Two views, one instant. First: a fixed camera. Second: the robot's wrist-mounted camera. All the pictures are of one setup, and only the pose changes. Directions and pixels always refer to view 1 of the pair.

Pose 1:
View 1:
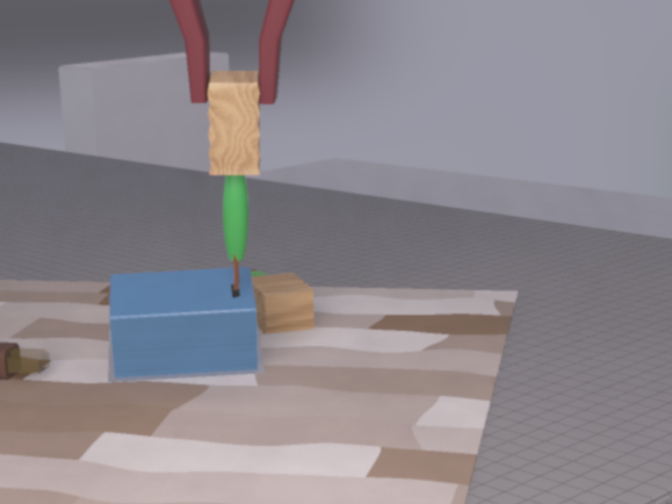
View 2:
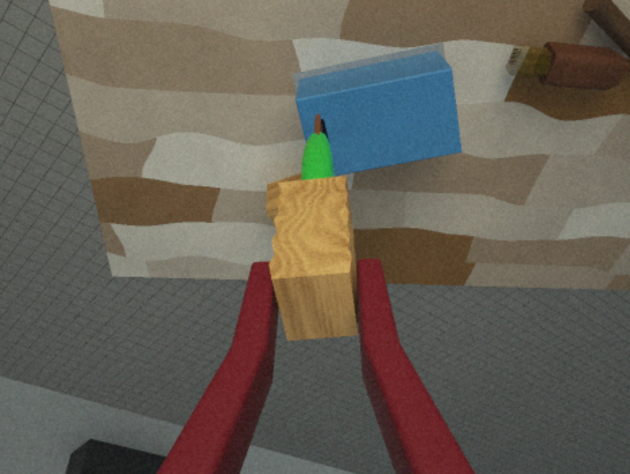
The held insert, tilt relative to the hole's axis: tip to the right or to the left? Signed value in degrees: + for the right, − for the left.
-1
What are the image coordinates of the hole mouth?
(235, 290)
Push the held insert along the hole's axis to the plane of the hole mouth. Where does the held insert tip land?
(237, 298)

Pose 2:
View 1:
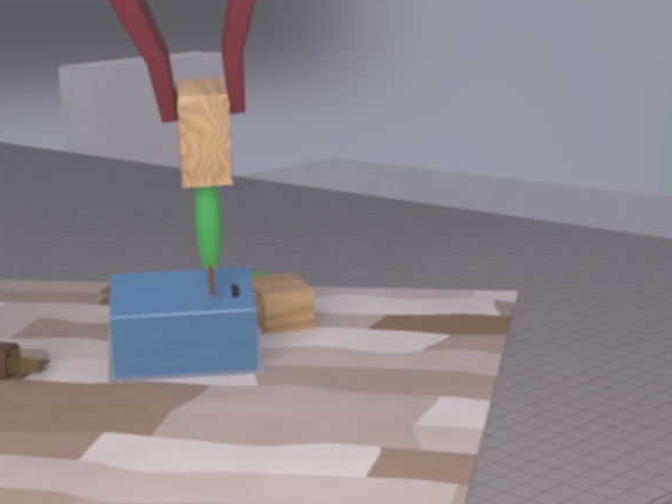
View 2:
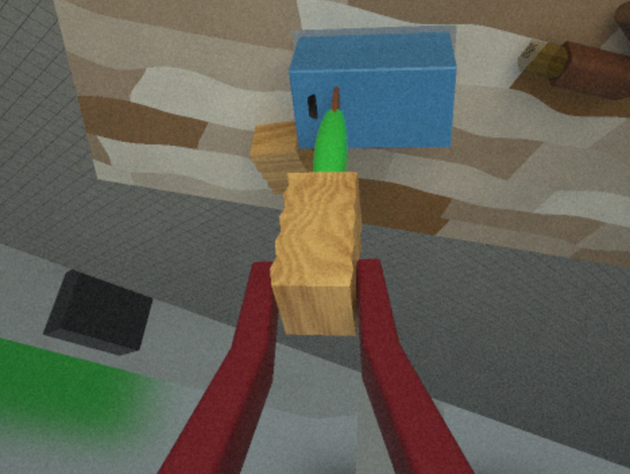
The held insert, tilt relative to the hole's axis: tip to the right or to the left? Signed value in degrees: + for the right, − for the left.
1
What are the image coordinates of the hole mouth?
(235, 290)
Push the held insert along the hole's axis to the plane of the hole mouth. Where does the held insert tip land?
(212, 301)

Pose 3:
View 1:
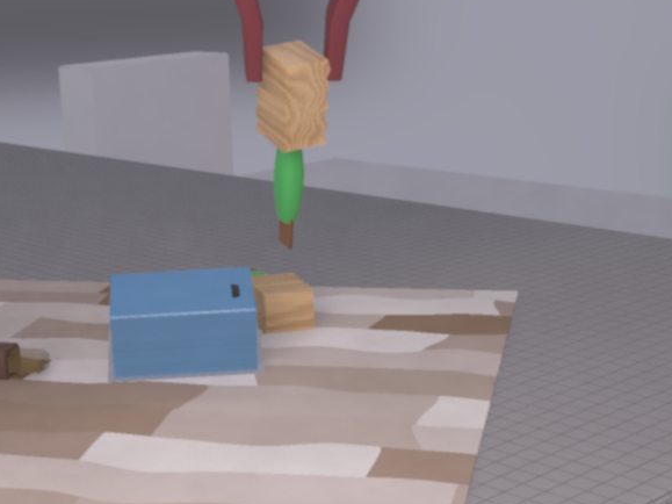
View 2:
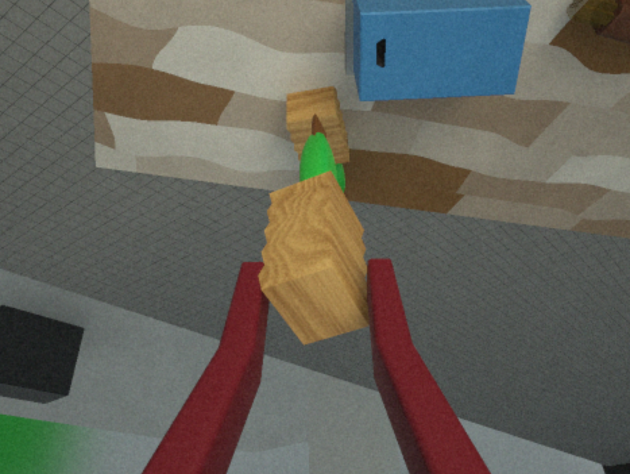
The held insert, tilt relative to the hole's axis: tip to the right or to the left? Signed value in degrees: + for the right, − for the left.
-2
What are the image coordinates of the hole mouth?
(235, 290)
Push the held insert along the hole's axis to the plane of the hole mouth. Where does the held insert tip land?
(286, 258)

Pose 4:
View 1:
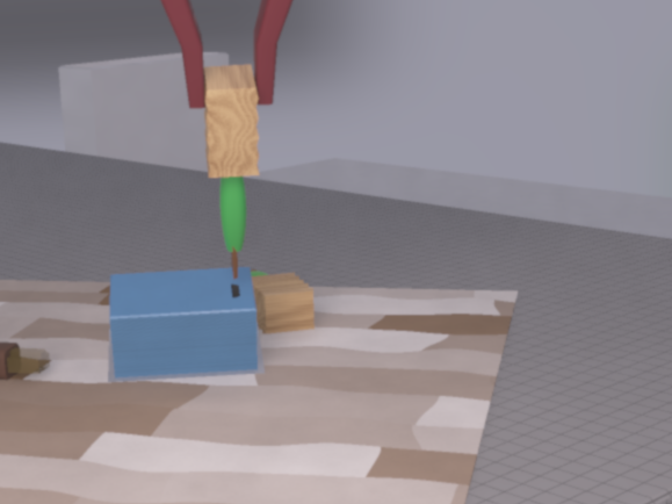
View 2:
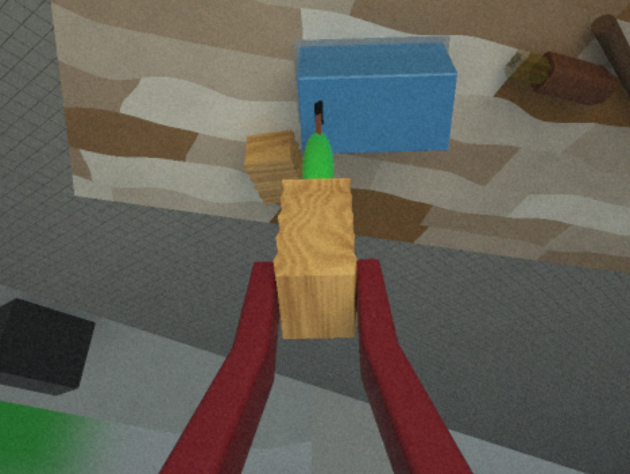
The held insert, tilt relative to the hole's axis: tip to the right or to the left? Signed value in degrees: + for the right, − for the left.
0
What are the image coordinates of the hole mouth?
(235, 290)
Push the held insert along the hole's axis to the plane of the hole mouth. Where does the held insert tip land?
(235, 290)

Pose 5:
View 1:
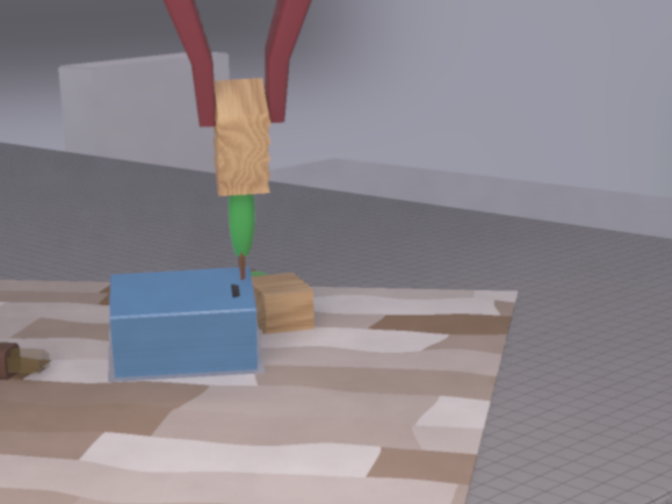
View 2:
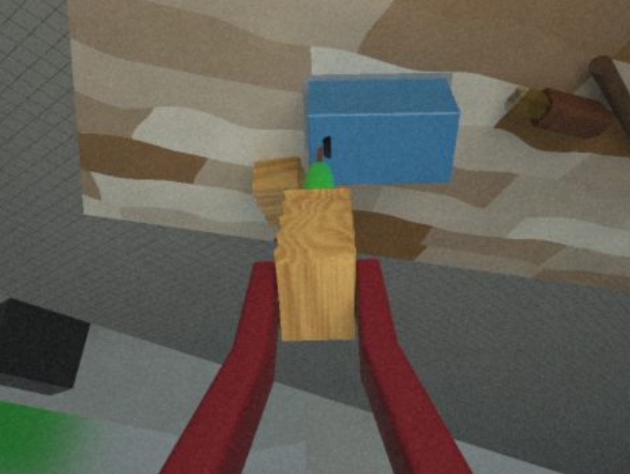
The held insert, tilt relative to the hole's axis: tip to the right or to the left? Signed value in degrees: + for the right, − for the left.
-1
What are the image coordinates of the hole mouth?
(235, 290)
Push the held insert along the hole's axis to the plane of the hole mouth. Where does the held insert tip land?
(242, 292)

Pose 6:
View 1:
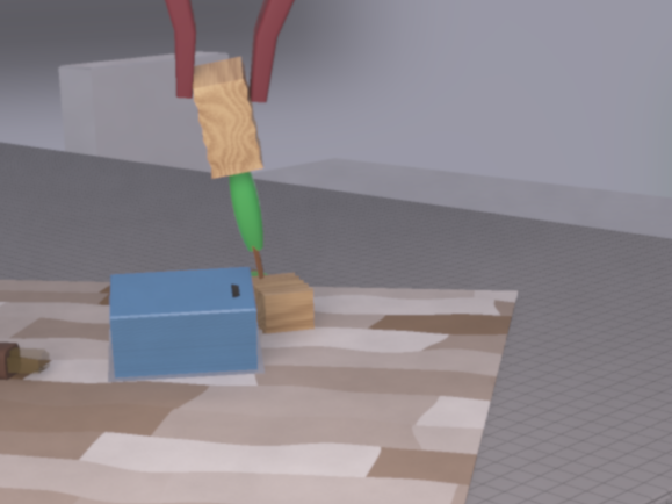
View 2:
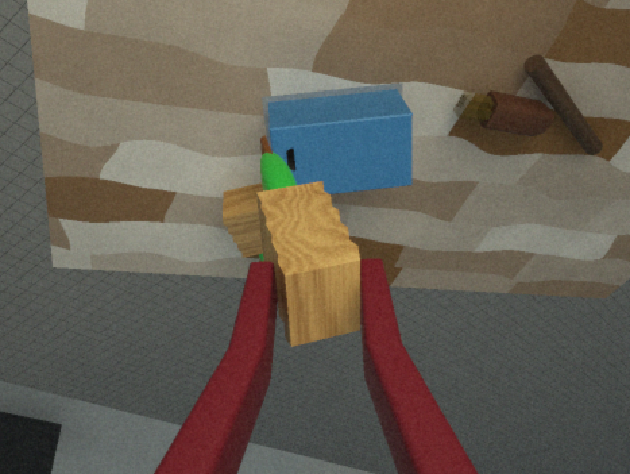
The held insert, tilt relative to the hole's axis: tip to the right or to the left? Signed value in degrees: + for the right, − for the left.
10
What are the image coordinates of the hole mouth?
(235, 290)
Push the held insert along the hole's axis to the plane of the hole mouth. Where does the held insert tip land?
(261, 309)
